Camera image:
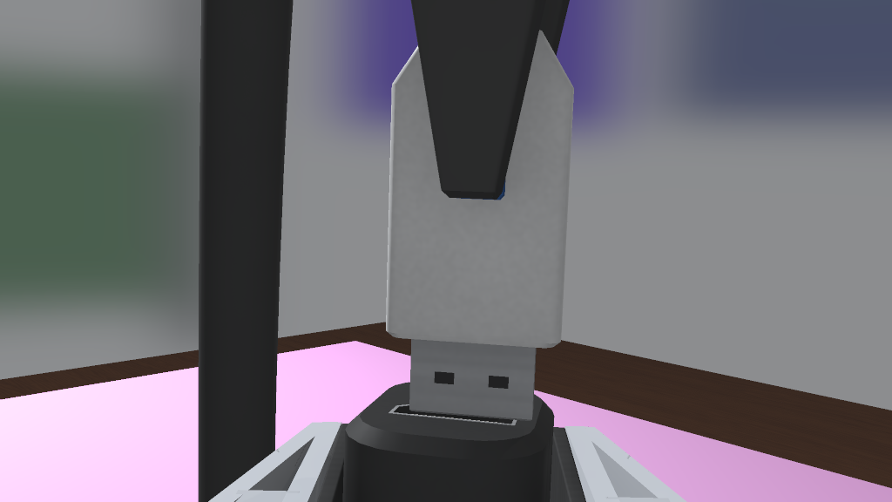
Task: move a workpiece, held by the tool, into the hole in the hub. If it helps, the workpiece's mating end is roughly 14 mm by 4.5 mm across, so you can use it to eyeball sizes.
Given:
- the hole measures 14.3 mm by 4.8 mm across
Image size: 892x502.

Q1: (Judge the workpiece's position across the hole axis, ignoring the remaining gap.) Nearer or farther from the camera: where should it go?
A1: farther
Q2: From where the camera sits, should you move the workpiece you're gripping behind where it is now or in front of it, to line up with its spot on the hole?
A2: Behind
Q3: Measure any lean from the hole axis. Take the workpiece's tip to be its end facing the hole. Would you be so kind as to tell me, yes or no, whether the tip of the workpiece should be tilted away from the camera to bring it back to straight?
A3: No
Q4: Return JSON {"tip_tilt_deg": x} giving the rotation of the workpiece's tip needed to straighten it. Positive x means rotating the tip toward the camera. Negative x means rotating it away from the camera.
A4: {"tip_tilt_deg": 3}
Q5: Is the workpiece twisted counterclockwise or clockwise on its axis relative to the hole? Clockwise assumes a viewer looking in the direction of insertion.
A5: counterclockwise
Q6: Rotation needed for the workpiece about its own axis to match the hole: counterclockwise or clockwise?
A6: clockwise
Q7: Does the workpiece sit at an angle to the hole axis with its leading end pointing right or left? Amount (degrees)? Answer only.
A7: 0°
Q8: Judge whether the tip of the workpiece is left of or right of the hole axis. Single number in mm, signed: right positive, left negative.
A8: +2
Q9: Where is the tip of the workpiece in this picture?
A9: (472,410)
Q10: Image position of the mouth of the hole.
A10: (455,413)
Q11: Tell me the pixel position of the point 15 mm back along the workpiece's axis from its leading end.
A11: (477,282)
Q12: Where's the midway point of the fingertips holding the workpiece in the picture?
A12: (487,198)
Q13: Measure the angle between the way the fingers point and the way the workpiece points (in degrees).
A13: 3°
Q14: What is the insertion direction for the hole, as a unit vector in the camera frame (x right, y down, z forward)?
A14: [-0.04, 1.00, 0.07]
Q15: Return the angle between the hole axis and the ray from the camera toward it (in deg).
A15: 75°
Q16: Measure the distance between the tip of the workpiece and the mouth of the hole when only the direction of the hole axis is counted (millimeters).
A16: 1 mm
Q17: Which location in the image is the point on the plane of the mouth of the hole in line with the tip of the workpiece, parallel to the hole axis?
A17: (471,423)
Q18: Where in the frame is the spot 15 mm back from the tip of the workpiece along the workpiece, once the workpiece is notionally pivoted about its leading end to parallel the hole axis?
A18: (478,282)
